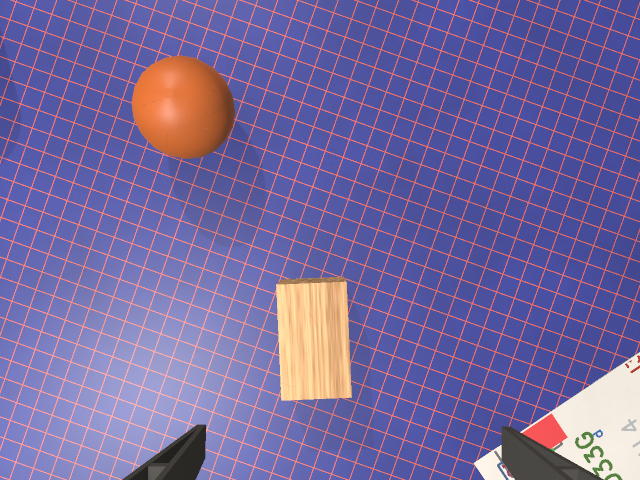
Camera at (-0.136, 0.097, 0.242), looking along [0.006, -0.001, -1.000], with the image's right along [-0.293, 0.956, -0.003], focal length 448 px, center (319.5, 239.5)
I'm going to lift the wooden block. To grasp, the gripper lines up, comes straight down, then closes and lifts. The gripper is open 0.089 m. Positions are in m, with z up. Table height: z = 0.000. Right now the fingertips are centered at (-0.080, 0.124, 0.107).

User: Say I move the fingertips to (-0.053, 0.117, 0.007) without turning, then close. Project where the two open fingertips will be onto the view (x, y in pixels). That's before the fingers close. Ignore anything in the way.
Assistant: (228, 398) and (397, 399)

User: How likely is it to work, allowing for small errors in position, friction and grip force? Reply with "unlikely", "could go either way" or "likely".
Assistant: unlikely

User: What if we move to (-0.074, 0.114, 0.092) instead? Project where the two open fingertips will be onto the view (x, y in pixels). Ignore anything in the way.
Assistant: (183, 426) and (449, 428)
